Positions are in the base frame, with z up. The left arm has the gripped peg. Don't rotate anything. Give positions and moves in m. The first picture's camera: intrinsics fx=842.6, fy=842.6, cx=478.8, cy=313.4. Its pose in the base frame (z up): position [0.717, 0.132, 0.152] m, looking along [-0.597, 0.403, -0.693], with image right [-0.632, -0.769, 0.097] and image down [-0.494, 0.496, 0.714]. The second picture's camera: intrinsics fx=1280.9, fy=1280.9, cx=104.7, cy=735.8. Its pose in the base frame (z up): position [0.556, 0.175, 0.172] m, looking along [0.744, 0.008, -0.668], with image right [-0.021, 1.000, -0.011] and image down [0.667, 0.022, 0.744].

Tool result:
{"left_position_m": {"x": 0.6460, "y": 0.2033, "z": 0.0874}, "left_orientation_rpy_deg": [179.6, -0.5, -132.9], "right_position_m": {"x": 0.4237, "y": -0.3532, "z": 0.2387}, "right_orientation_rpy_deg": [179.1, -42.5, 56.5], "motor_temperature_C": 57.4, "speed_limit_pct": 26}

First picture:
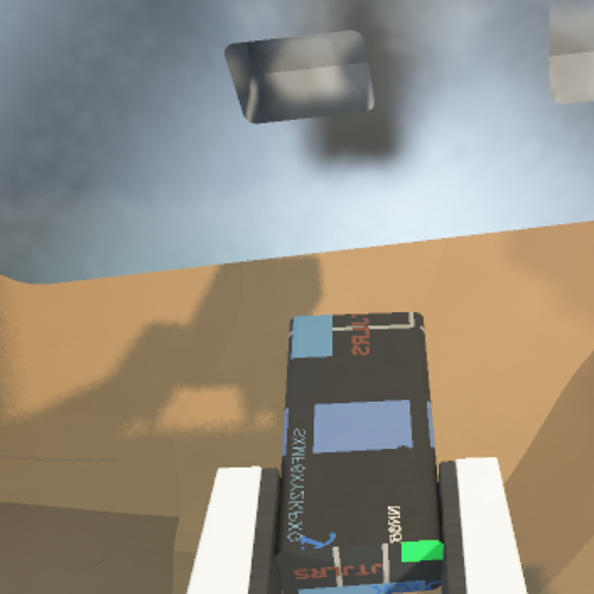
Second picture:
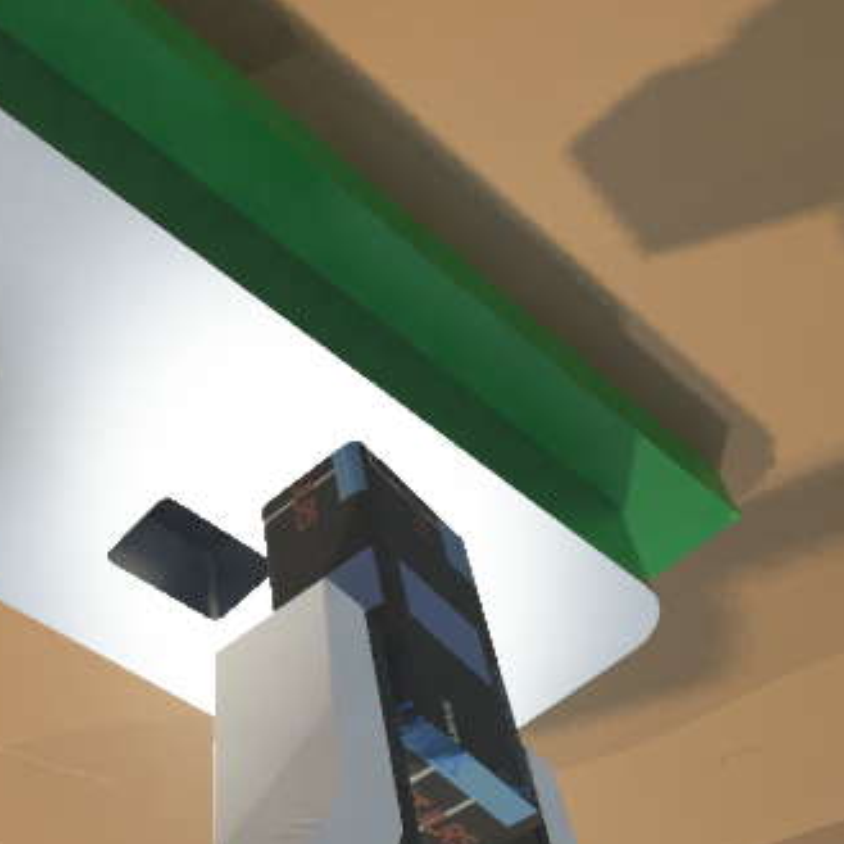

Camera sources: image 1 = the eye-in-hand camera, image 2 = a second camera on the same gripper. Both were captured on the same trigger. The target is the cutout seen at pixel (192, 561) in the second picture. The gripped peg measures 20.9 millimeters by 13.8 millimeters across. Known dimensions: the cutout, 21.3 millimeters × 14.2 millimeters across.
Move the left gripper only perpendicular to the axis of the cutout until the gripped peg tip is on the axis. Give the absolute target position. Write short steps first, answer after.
Now at {"x": 0.6460, "y": 0.2033, "z": 0.0874}
Move by {"x": 0.0285, "y": -0.0162, "z": 0.0000}
x: 0.6460 + 0.0285 = 0.6745
y: 0.2033 - 0.0162 = 0.1871
z: 0.0874 + 0.0000 = 0.0874
=> {"x": 0.6745, "y": 0.1871, "z": 0.0874}
